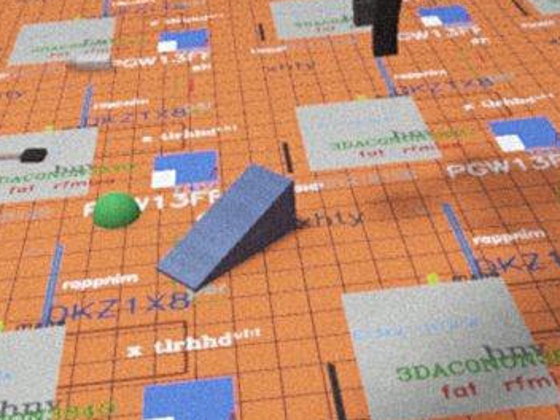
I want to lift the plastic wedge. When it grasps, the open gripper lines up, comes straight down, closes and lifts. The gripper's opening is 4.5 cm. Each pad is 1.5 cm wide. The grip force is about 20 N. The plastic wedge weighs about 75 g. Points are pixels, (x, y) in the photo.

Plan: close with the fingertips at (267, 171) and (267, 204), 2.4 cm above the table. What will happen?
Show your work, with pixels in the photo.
Way in: a finger hits the plastic wedge at (275, 190).
Answer: A finger hits the plastic wedge on the way in.
